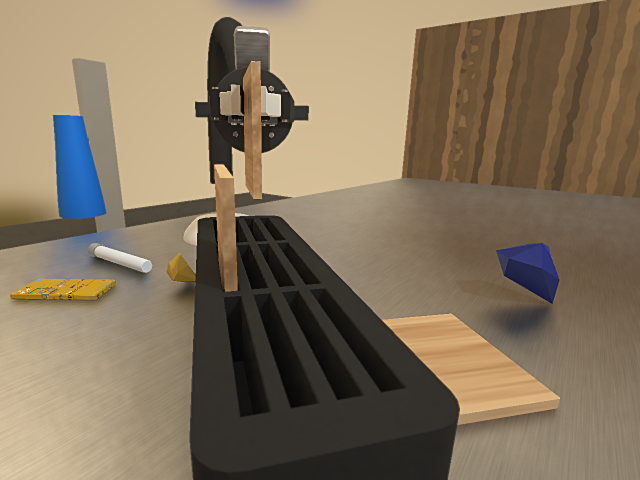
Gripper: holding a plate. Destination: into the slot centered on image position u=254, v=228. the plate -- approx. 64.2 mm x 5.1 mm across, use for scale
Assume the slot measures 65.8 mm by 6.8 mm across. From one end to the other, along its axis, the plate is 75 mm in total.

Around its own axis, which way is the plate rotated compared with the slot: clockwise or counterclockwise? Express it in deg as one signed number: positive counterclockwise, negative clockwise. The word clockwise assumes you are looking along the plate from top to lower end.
-2.1
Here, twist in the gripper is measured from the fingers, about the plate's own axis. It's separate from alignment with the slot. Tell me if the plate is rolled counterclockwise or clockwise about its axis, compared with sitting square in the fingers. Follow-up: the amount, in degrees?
6.7 degrees counterclockwise
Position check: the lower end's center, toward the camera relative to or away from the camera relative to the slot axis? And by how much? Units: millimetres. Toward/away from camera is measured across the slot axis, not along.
Hard to tell from this view: probably between 0.0 mm and 13.0 mm away. A closer look or another angle would help.
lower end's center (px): (252, 191)
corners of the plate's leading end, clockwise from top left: (245, 185), (252, 185), (262, 199), (253, 199)
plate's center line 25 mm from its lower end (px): (252, 153)
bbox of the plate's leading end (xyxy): [245, 185, 262, 199]
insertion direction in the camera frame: [-0.02, 0.96, 0.29]
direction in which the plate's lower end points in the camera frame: [-0.02, 0.96, 0.29]
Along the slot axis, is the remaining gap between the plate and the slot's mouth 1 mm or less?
no
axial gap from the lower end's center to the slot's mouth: 23.8 mm
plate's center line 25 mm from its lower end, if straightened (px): (252, 153)
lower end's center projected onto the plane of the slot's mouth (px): (253, 225)
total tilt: 0.0 degrees
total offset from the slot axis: 7.5 mm
